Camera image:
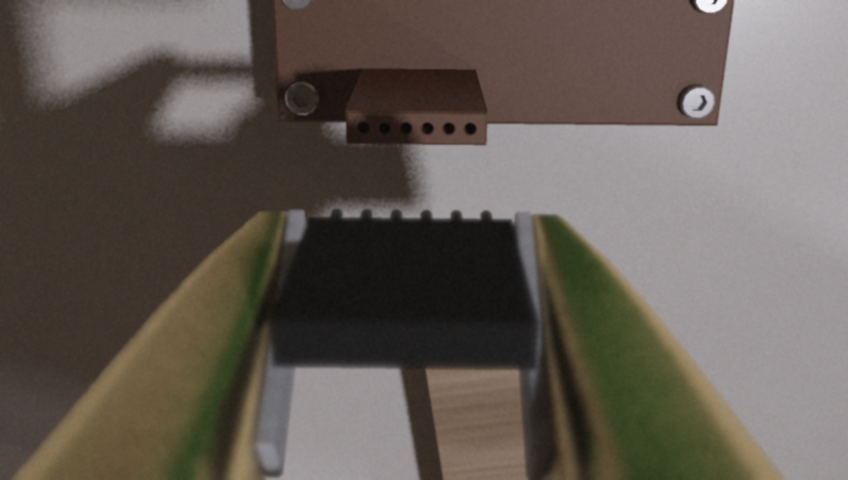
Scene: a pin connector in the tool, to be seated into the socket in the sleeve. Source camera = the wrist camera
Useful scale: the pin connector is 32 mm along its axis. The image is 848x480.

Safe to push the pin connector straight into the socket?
Yes. It's lined up and straight, so guide it straight in.

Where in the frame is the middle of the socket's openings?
[416, 128]

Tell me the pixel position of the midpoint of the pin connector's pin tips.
[411, 214]

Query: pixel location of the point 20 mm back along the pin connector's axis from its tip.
[407, 286]

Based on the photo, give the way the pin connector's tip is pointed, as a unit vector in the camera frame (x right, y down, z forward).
[0.01, -0.36, 0.93]

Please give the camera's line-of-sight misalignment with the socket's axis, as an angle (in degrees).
14

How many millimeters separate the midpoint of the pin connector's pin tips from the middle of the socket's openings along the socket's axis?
Hard to tell from nearly end-on: about 36 to 51 mm. A side view would settle it.

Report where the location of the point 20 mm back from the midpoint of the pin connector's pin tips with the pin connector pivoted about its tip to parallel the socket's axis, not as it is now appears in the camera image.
[407, 286]

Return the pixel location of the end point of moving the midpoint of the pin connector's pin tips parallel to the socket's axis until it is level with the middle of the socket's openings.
[416, 127]
